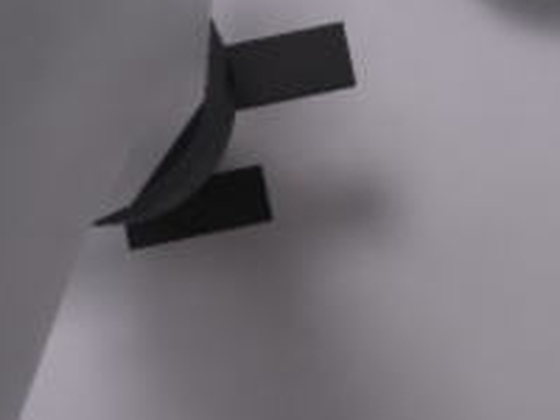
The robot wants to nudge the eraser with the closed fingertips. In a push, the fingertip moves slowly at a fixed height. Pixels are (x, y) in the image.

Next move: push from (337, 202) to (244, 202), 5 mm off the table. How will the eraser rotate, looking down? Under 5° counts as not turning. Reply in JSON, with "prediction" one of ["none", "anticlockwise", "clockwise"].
{"prediction": "none"}
